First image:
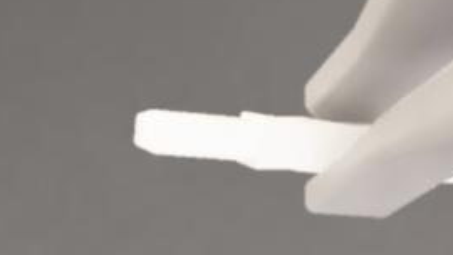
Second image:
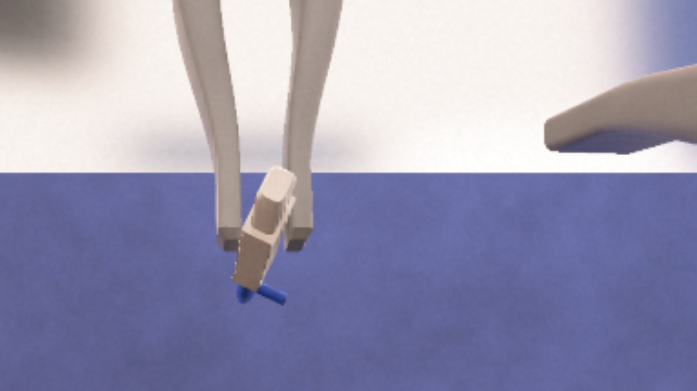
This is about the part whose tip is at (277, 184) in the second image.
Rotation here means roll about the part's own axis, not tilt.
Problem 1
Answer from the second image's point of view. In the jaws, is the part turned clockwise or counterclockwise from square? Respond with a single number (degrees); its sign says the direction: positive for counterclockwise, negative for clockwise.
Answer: -27
